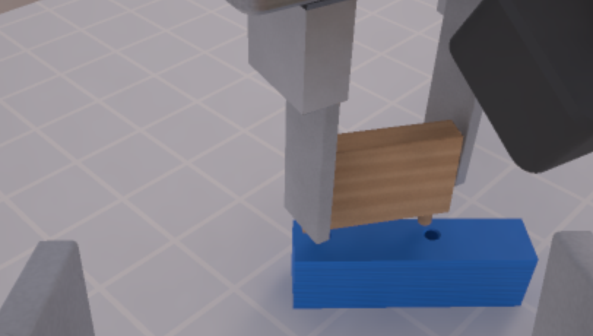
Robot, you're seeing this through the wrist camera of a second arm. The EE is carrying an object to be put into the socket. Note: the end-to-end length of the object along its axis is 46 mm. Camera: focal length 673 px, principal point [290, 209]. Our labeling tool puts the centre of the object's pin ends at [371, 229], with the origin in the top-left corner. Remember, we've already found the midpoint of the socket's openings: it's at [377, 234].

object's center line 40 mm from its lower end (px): [378, 151]
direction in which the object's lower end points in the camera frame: [0.01, 0.75, 0.66]
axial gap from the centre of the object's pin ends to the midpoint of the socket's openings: 3 mm
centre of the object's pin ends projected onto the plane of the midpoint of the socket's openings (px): [370, 234]
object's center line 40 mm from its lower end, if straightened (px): [382, 152]
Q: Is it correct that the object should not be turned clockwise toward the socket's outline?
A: No
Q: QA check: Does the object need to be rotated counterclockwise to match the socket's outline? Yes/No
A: No
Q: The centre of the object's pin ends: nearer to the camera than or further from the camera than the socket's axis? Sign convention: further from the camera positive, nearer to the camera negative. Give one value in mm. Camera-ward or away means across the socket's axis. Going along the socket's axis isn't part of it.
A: -1
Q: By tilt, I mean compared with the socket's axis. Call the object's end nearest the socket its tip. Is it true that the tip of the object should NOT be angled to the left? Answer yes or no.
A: no
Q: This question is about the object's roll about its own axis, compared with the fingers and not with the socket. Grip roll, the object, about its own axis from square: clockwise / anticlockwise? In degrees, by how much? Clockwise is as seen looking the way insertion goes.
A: clockwise, 19°
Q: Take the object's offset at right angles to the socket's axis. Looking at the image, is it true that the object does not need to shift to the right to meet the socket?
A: No
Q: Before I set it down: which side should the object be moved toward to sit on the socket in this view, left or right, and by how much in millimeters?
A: Right, 3 millimeters
